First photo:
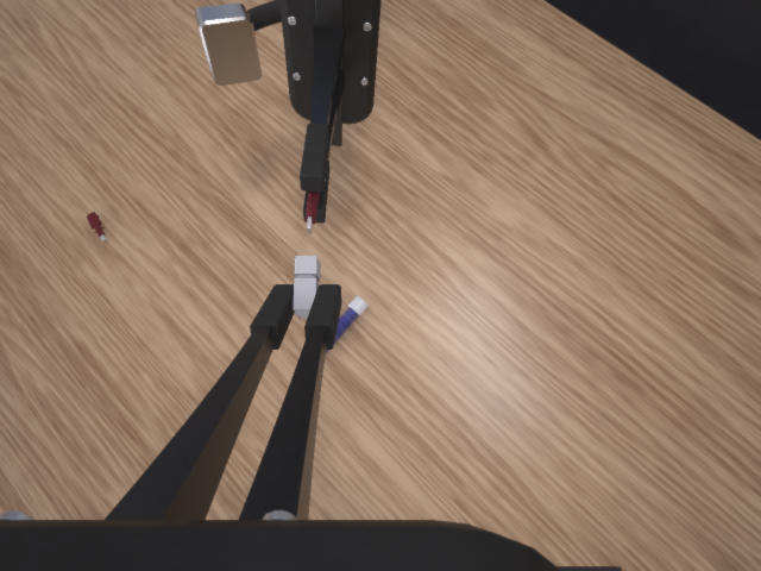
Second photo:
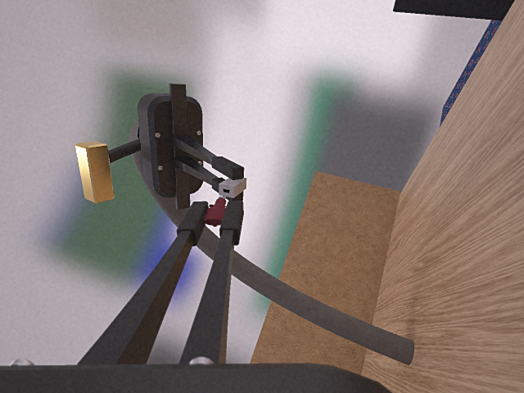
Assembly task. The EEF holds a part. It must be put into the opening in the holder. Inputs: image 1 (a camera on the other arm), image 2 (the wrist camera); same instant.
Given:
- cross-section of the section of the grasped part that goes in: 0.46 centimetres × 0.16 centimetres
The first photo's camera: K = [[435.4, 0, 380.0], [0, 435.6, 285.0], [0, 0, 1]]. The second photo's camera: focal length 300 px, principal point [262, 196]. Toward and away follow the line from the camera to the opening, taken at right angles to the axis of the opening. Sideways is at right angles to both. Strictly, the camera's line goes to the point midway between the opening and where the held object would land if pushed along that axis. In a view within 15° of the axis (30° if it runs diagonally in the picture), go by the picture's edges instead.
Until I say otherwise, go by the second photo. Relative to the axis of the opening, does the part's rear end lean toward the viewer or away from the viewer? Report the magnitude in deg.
15 deg toward
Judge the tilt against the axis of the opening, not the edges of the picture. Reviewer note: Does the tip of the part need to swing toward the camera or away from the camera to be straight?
The tip needs to swing 15° toward the camera.
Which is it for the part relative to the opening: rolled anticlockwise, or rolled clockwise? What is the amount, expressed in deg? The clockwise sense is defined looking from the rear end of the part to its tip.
Can't tell exactly from this view: probably between 12 deg clockwise and 31 deg anticlockwise. I'd look again from closer, or from another side.
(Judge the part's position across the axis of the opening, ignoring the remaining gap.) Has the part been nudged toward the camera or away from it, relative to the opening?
Toward it
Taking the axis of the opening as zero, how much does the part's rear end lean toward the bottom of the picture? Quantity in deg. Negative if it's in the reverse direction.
13
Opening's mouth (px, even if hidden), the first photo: [308, 259]
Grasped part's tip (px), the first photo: [309, 231]
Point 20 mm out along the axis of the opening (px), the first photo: [310, 214]
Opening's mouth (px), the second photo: [226, 191]
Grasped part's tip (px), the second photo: [222, 197]
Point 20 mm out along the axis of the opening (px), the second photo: [212, 200]
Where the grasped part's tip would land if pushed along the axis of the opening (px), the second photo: [232, 190]
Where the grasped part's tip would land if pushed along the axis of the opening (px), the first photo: [307, 262]
